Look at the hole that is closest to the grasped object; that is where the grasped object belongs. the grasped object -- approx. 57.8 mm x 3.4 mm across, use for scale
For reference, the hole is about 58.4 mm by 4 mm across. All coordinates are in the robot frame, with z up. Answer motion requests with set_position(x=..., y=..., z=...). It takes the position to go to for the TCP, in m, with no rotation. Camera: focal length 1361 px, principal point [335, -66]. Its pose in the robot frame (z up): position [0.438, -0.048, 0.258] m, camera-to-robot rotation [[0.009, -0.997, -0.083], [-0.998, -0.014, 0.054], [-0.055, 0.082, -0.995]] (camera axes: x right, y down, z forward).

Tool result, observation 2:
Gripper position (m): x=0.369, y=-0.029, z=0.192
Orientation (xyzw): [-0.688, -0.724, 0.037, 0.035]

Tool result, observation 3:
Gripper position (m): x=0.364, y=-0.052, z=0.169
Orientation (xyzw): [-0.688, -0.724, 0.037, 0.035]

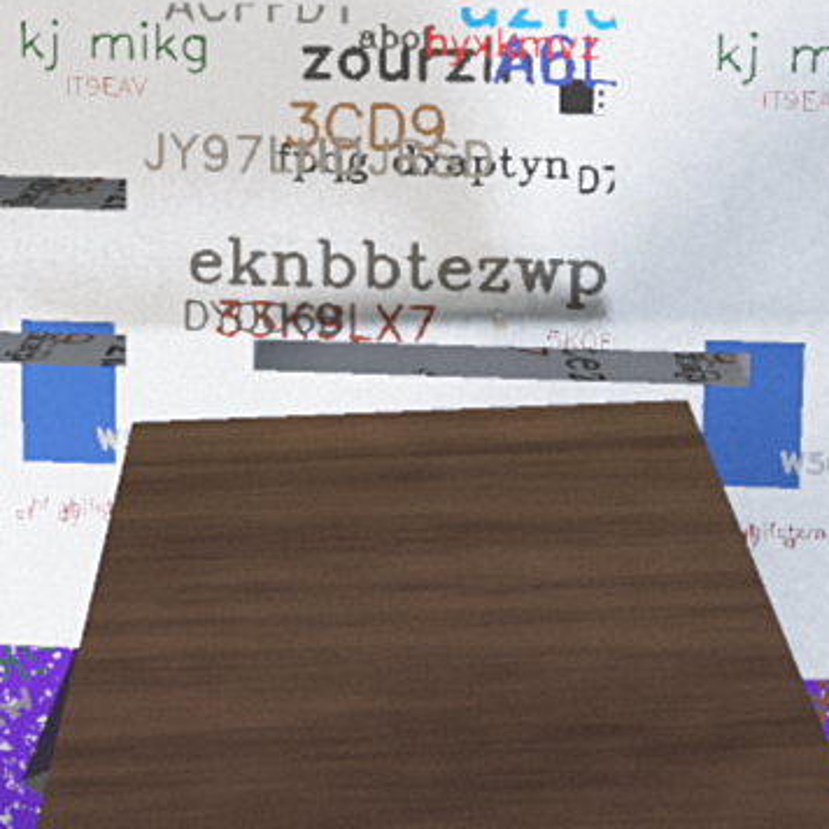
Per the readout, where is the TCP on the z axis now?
0.169 m
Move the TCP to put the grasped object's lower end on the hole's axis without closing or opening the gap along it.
set_position(x=0.363, y=-0.063, z=0.169)
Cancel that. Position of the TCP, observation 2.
x=0.369, y=-0.029, z=0.192
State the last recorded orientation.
[-0.688, -0.724, 0.037, 0.035]
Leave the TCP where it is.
set_position(x=0.364, y=-0.052, z=0.169)
